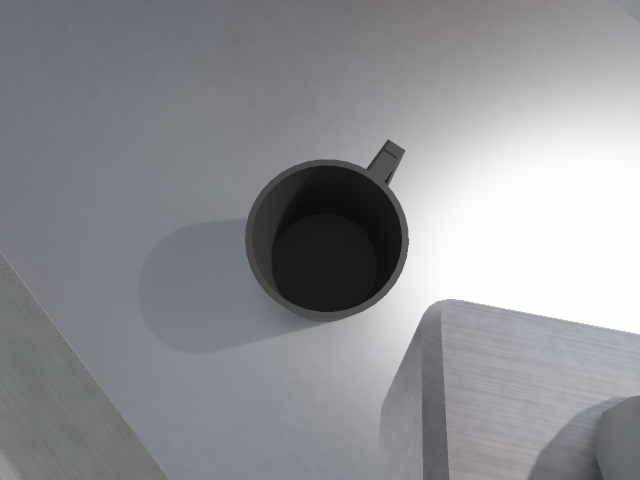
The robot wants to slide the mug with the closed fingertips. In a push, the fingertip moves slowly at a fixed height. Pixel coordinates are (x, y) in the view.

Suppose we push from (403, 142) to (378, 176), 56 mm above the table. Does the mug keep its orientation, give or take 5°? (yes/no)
yes
